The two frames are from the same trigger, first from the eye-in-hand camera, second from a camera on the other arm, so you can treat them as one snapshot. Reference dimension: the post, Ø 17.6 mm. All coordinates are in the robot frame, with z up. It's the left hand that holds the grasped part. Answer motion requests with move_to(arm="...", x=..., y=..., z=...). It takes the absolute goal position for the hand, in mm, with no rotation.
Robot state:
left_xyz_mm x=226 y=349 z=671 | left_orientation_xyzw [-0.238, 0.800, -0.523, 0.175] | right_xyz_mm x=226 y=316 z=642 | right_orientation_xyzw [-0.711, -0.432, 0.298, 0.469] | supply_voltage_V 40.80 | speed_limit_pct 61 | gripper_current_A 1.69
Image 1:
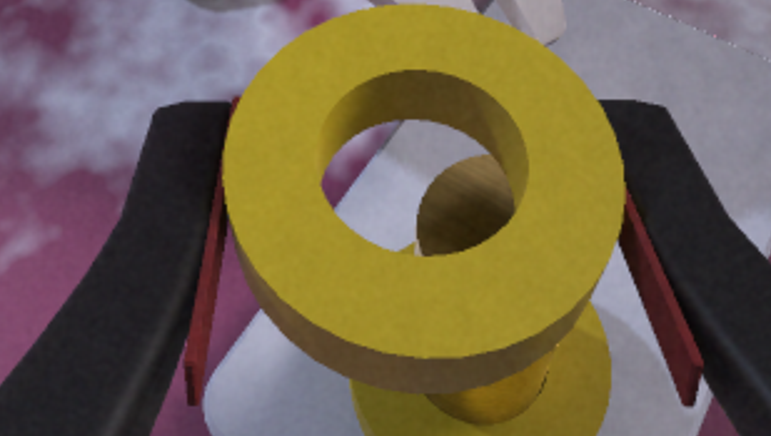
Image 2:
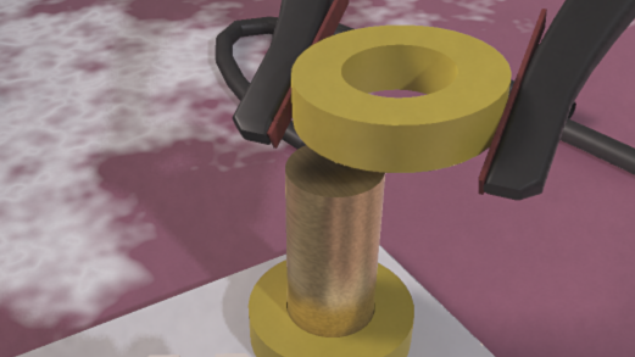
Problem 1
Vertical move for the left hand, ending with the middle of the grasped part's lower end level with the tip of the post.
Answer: move_to(arm="left", x=226, y=349, z=660)
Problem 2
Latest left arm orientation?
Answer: [-0.238, 0.800, -0.523, 0.175]
